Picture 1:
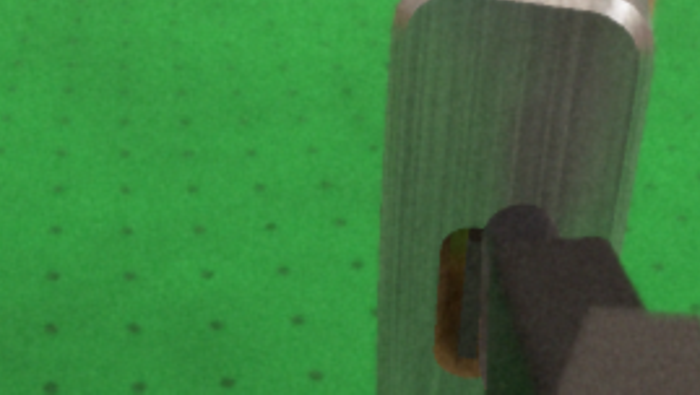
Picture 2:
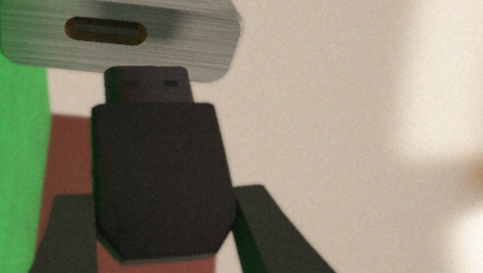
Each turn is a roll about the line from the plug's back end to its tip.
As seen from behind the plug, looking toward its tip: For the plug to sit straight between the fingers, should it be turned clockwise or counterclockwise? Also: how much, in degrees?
0.0°
